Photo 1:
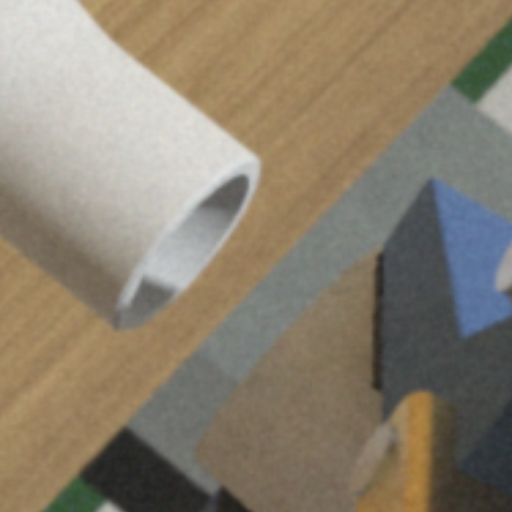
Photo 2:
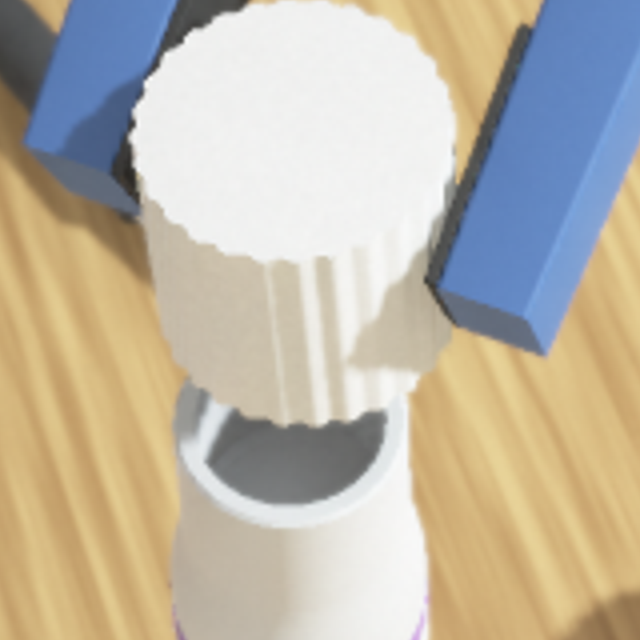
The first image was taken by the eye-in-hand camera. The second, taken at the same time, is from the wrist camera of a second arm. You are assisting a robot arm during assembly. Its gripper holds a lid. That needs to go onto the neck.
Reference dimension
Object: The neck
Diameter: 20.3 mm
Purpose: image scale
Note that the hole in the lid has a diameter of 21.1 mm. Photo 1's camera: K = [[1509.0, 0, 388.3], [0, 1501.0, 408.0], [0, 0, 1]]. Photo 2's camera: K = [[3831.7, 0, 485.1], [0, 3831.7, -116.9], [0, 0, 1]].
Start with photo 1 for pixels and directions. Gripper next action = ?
Tilt the lid's rear end 3° toward the top of the picture, pivoting on its leading end. Move the lid 1.6 mm toward the top of the picture and 4.2 mm to the far side. Then push it straight on.
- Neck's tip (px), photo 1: [190, 247]
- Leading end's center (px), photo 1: [292, 352]
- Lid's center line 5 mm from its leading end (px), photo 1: [334, 390]
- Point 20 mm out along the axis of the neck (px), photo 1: [361, 384]
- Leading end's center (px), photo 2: [310, 295]
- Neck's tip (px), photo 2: [290, 419]
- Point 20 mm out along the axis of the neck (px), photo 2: [284, 299]
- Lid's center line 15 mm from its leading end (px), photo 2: [299, 193]
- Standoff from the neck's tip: 13.9 mm
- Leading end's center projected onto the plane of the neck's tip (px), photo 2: [313, 378]
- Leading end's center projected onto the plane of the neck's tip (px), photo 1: [170, 254]
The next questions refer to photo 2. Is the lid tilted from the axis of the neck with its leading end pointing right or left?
Right
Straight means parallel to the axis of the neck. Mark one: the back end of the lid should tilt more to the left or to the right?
right
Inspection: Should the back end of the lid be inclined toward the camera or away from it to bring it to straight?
The back end should be inclined 2° toward the camera.
